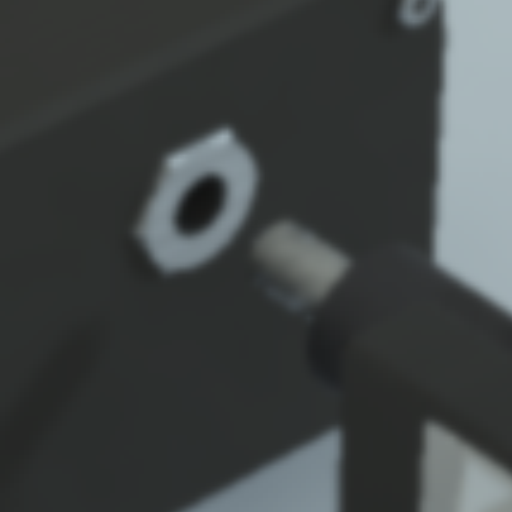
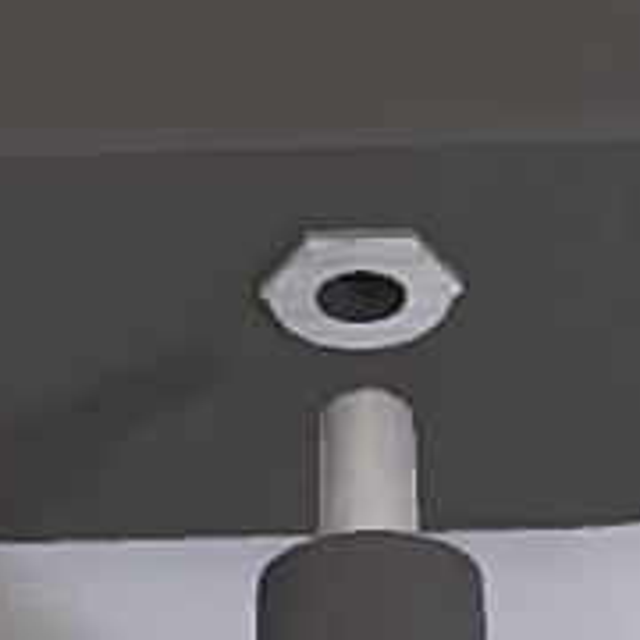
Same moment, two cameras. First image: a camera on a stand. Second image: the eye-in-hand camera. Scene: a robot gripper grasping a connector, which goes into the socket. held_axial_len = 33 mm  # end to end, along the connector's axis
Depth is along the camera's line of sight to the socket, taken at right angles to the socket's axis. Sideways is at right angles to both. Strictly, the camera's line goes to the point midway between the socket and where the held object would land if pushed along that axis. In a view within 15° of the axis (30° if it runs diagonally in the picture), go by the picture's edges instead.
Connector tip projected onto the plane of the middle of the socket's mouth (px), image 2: (362, 297)
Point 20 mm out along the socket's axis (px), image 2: (369, 613)

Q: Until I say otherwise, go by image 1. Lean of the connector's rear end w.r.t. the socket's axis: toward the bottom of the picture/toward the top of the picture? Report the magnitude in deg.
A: 0.0°
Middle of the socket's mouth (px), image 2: (361, 297)
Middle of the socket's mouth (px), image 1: (200, 205)
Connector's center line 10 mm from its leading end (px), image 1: (358, 310)
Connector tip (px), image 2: (365, 406)
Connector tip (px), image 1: (267, 249)

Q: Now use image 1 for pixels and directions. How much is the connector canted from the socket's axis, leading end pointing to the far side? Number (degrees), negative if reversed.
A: 0.0
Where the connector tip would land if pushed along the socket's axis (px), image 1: (201, 204)

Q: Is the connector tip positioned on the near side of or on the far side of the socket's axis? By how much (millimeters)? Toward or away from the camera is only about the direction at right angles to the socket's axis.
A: Far side, 0.1 mm
